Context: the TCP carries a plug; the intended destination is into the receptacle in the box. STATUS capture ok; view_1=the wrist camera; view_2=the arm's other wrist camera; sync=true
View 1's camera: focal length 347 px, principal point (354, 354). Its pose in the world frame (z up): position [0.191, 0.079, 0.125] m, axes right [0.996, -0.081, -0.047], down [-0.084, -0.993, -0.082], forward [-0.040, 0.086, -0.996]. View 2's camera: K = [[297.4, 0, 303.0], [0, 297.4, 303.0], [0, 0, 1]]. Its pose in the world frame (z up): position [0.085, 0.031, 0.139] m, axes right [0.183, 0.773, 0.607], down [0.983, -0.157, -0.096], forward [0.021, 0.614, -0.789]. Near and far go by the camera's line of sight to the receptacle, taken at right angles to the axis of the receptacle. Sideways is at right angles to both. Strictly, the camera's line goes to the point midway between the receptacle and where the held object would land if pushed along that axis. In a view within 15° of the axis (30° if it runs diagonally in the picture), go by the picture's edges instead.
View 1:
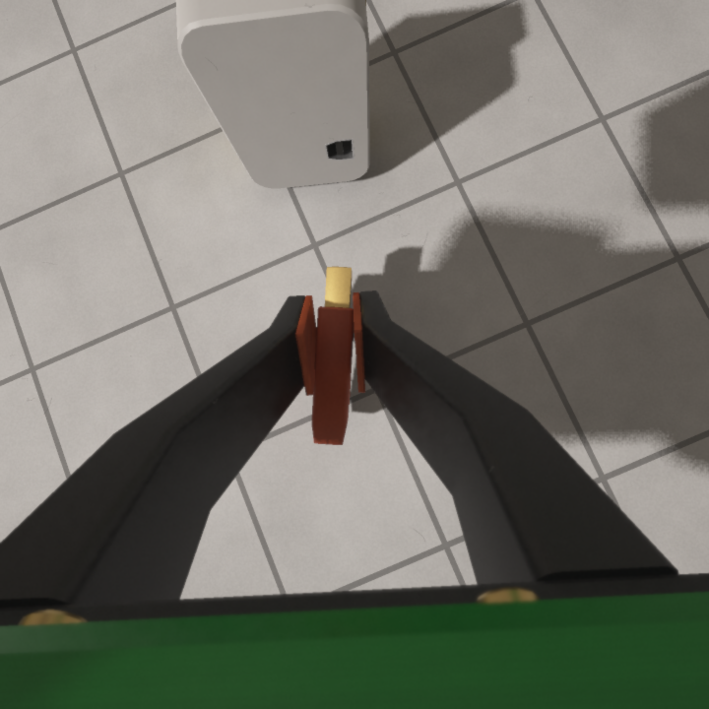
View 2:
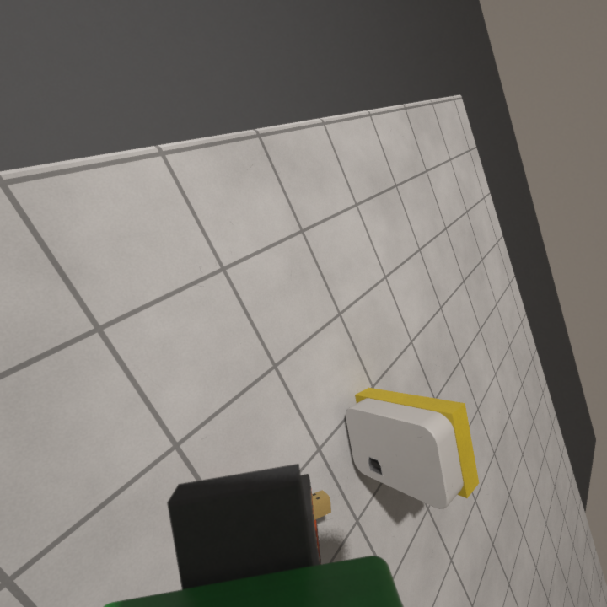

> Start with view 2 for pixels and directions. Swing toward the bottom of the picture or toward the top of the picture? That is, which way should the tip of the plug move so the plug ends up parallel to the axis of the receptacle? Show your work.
Tip at (326, 500)
10 mm back along its center line: (308, 507)
If it were straight, that would be at (310, 512)
The difference has a component of 5.0 px toward the top of the picture
At about 2.49 px/mm, that's 5.0 / 2.49 = 2.0 mm
Its tail end leans asin(2.0 / 10) = 12° that way, so its tip points toward the bottom of the picture
Answer: up
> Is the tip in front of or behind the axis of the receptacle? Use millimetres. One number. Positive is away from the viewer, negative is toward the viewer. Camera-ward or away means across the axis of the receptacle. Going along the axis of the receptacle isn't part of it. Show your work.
View 2: tip at (326, 500), receptacle at (374, 465)
View 1: tip at (339, 269), receptacle at (339, 150)
Let g be the gap along the axis, d the offset away from view 2's camera, and s the offset downward in view 2
s ≈ -1.2 mm
In view 2 it looks 28.7 mm out along the axis: 0.79 g + 0.61 d = 28.7
In view 1 it looks -2.9 mm across the axis (right is positive): 0.68 d + 0.74 s = -2.9
Solving: g = 38.6 mm, d = -3.0 mm
Answer: -3.0
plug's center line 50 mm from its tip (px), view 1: (330, 432)
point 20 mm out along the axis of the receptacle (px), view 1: (344, 211)
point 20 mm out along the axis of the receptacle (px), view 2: (351, 484)
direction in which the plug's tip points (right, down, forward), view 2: [0.87, -0.02, 0.50]
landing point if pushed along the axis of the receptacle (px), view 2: (375, 461)
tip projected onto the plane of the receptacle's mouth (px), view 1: (330, 148)
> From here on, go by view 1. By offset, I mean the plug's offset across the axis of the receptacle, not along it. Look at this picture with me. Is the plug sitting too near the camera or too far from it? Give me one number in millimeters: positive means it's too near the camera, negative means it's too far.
+1.3 mm
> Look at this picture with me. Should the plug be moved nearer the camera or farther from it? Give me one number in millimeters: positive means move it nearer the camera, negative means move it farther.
-1.3 mm
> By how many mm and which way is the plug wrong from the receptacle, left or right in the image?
2.9 mm left
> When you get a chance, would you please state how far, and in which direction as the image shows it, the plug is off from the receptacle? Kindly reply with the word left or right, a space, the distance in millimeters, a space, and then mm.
left 2.9 mm
